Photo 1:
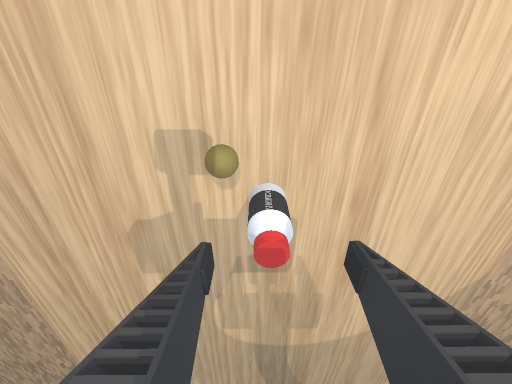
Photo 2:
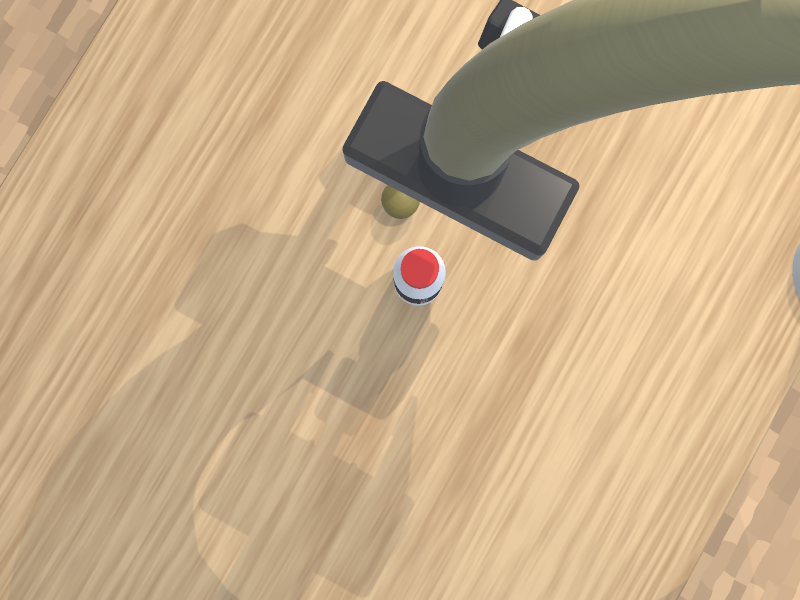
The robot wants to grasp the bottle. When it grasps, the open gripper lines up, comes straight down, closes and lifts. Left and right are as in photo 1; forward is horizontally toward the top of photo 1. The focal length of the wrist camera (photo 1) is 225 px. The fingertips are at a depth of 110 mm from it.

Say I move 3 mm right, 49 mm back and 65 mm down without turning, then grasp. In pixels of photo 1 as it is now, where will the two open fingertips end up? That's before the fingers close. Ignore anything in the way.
[235, 240] and [312, 239]

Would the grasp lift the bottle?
Yes

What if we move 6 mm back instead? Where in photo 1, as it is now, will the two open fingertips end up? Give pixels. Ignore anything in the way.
[214, 263] and [343, 262]

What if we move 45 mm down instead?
[224, 204] and [322, 203]
